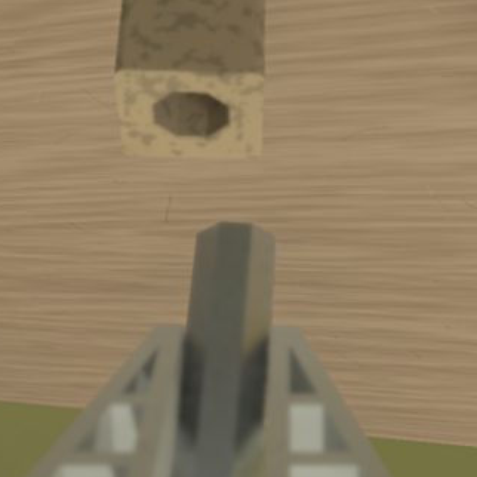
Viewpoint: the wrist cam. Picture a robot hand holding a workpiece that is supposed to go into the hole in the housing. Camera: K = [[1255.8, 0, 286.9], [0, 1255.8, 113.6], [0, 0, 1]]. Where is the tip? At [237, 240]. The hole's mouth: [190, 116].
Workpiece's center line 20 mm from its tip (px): [224, 387]
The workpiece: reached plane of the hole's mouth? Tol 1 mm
No
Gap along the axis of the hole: 25.0 mm
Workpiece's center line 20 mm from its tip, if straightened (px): [233, 387]
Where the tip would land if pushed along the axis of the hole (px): [241, 85]
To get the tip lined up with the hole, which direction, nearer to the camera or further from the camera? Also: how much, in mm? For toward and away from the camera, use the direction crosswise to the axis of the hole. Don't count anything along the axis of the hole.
7.8 mm further
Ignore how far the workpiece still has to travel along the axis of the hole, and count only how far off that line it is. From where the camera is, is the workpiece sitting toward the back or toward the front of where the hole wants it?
front
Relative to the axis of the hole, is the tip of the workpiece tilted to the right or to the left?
Right
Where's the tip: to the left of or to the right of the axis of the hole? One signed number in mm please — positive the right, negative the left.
6.9
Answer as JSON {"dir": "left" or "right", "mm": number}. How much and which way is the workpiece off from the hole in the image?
{"dir": "right", "mm": 6.9}
